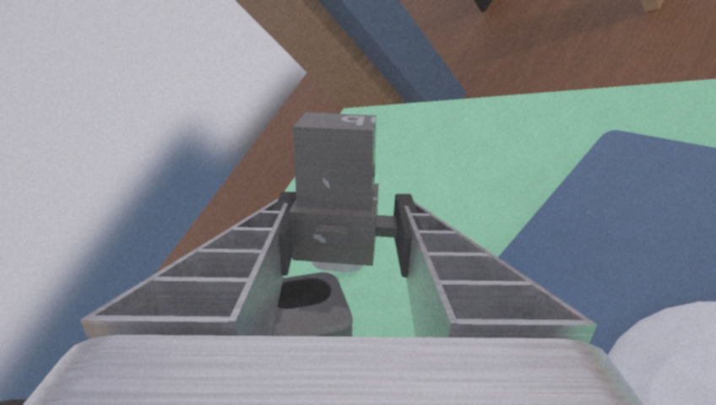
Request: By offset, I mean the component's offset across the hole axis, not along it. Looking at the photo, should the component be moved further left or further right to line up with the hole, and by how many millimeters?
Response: Further left, 16.1 mm
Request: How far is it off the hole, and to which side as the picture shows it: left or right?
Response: 16.1 mm to the right
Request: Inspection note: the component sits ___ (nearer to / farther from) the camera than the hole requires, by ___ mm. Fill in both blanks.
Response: Farther from, 5.3 mm
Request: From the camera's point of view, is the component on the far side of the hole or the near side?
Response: The far side
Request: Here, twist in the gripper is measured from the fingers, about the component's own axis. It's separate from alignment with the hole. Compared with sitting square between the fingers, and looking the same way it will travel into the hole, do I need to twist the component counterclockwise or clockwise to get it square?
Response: counterclockwise
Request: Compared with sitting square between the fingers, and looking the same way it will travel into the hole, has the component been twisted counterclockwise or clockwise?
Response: clockwise
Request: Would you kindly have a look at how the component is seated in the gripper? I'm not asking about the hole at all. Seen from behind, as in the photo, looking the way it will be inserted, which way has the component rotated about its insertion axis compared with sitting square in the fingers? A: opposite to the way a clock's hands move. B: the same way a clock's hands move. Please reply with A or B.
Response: B
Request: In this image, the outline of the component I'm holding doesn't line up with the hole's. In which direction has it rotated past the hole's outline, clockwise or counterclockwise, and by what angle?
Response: Clockwise, 22°.
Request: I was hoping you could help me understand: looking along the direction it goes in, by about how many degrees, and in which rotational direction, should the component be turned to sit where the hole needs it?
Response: 22° counterclockwise
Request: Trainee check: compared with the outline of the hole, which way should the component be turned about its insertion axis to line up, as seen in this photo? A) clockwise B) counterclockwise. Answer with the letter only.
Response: B
